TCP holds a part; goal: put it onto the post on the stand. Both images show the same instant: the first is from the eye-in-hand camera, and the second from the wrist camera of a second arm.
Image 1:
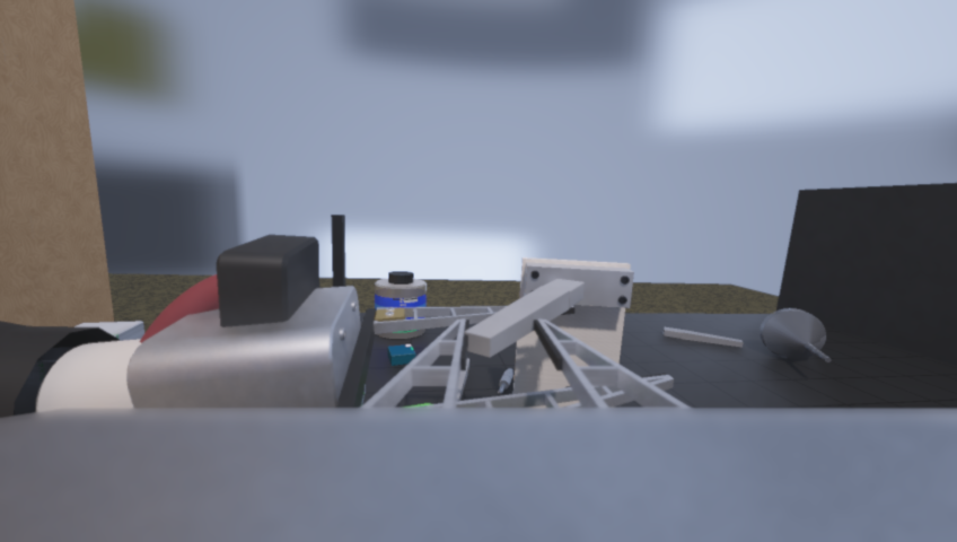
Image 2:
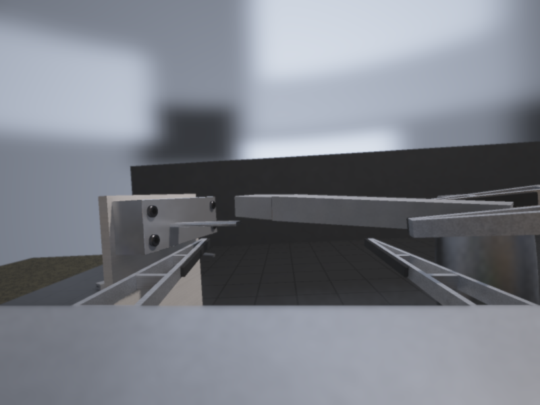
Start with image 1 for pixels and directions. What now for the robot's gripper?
Swing the part's back end 28° to the right, pivoting on its leading end. Move the part 8.5 mm toward the bottom of the picture. Then guide it straight on.
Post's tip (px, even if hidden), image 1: (568, 301)
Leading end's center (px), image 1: (570, 288)
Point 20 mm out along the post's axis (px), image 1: (575, 311)
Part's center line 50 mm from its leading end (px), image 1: (531, 311)
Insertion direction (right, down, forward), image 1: [0.08, -0.16, 0.98]
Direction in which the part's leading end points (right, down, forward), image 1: [0.54, -0.16, 0.83]
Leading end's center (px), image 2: (247, 205)
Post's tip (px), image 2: (239, 223)
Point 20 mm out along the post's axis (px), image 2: (279, 222)
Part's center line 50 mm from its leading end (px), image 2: (343, 209)
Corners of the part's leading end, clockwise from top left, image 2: (234, 196), (258, 194), (259, 213), (235, 216)
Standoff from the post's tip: 5.0 mm
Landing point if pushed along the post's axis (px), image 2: (237, 205)
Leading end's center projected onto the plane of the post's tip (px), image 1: (568, 286)
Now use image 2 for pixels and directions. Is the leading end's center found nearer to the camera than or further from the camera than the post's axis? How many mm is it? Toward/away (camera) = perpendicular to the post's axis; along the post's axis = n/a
Nearer, 1.4 mm
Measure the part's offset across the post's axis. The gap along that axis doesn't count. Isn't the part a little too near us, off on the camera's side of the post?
Yes
